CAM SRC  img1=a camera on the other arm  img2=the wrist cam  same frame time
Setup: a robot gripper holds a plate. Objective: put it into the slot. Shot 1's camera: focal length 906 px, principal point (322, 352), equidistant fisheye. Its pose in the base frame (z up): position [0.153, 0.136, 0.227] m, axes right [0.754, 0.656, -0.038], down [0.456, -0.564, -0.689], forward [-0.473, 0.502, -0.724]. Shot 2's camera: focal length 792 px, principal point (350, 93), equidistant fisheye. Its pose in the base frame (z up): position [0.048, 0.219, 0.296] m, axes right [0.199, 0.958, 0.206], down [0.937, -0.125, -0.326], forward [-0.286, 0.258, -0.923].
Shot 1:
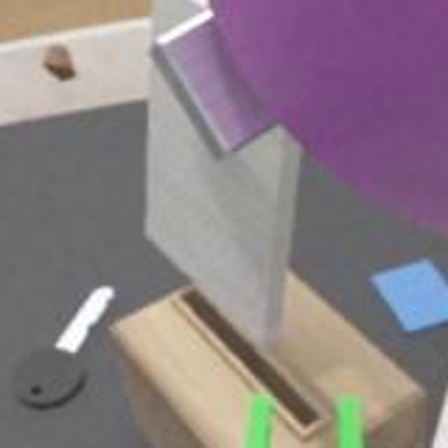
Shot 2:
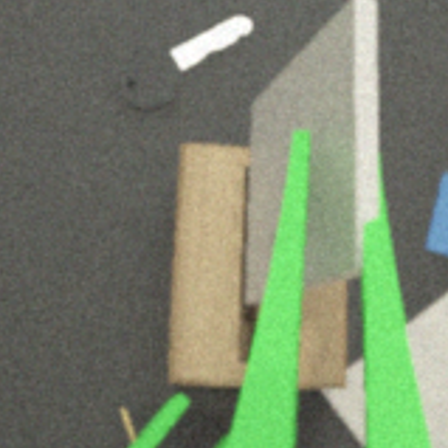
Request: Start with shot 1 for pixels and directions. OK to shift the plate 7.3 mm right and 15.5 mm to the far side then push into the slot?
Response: No. That move goes the wrong way. Tilt the plate's upper end 10 deg left and 7 deg to the near side, pivoting on its lower end. Move the plate 7.3 mm right and 15.5 mm to the near side. Then guide it straight in.
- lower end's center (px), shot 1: (207, 285)
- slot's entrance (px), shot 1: (245, 352)
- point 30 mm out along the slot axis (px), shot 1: (233, 268)
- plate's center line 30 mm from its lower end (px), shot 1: (212, 187)
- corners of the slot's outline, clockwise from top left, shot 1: (178, 296), (195, 287), (322, 417), (304, 427)
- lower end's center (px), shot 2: (256, 201)
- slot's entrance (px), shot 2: (250, 263)
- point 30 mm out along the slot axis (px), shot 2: (259, 250)
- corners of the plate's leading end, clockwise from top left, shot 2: (252, 103), (268, 106), (262, 304), (245, 303)
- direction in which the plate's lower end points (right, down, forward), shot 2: [-0.41, 0.33, 0.85]
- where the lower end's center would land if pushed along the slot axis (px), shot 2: (253, 209)
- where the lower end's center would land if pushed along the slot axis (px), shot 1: (212, 317)

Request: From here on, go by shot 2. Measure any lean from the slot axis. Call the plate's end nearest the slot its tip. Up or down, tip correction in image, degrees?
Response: Up 2°

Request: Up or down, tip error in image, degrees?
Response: Down 2°
